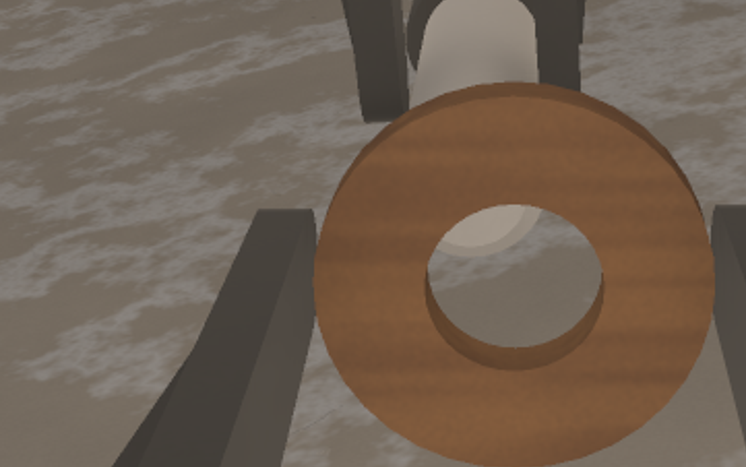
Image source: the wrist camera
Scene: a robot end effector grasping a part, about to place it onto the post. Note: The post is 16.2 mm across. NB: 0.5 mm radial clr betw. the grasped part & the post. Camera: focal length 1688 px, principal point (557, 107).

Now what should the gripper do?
Shift the part 0.005 m to the left and 0.003 m toward the viewer. Then guide it straight on.
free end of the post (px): (469, 193)
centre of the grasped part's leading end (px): (515, 267)
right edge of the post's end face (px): (527, 195)
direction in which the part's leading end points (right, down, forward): [-0.01, -0.29, 0.96]
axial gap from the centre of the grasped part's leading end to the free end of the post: 0.013 m
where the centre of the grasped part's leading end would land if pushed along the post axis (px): (515, 218)
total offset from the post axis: 0.006 m
